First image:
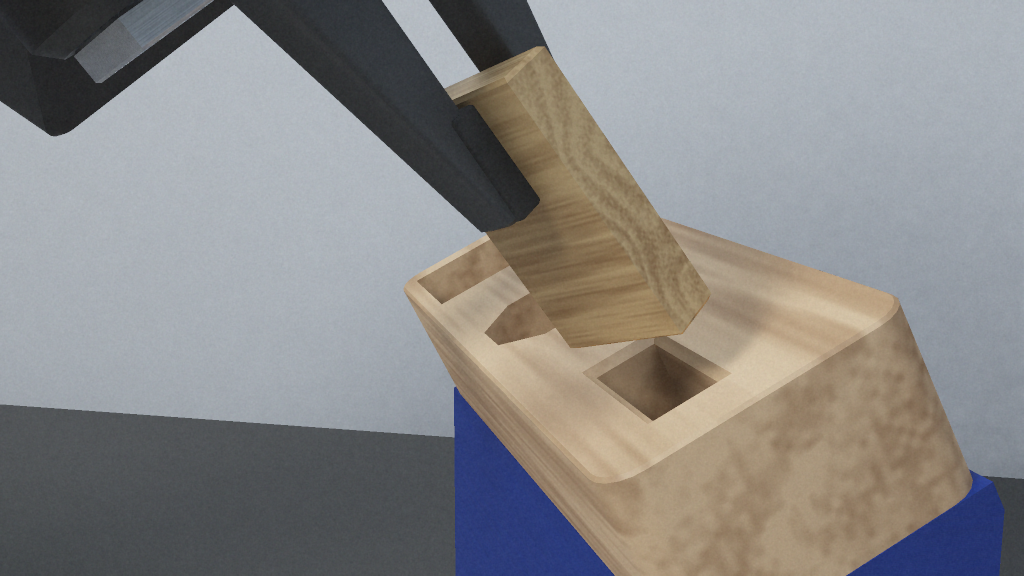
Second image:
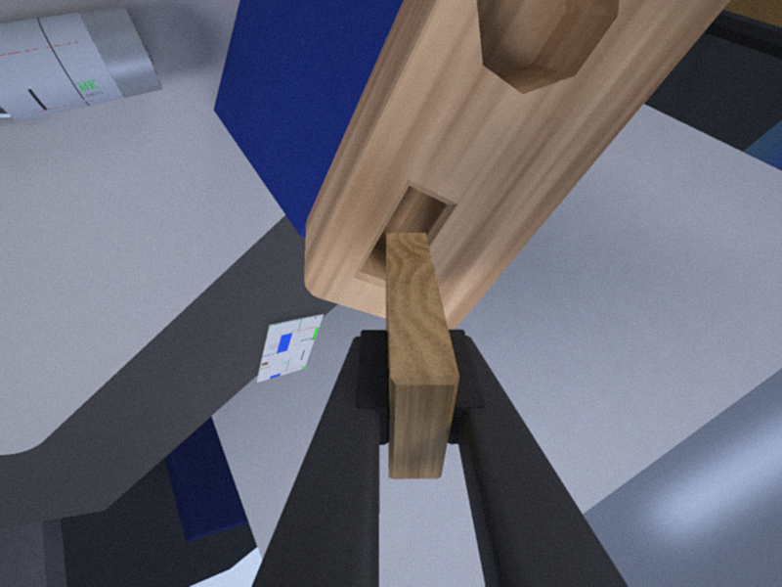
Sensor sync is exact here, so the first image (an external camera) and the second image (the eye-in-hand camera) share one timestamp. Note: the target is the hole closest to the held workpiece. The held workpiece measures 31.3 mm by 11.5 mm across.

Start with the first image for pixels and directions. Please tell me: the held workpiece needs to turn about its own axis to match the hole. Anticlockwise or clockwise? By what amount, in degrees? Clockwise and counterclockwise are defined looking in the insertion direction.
Clockwise, 28°

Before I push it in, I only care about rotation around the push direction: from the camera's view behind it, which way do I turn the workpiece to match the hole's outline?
Clockwise

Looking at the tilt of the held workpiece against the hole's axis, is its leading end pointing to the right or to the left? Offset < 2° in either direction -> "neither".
Right

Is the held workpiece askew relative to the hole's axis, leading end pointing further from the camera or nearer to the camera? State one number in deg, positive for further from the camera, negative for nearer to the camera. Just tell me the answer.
2

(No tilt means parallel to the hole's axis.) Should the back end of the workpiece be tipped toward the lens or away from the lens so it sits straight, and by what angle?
Away from the lens, 2°

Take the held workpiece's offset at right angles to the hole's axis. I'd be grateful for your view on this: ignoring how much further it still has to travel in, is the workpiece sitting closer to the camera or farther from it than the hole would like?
closer

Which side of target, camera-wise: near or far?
Near.
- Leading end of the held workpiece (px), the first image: [640, 325]
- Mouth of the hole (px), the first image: [651, 373]
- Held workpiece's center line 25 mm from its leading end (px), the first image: [569, 224]
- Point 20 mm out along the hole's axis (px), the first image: [609, 288]
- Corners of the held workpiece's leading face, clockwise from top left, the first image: [603, 316], [708, 300], [682, 334], [577, 348]
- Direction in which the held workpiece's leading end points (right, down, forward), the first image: [0.57, 0.76, 0.31]
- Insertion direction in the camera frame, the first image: [0.44, 0.85, 0.29]
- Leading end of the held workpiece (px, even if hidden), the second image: [403, 277]
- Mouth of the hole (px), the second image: [402, 242]
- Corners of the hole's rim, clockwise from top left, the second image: [410, 188], [449, 207], [396, 287], [360, 274]
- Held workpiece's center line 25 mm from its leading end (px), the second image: [408, 327]
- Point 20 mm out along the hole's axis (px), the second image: [415, 277]
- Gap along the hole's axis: 12.3 mm
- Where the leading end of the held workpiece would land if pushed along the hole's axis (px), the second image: [397, 256]
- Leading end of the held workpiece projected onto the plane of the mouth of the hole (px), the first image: [666, 377]

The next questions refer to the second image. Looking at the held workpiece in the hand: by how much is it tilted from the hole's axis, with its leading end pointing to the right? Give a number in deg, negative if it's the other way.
6

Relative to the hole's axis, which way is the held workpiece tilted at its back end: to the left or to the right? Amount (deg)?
Left, 6°
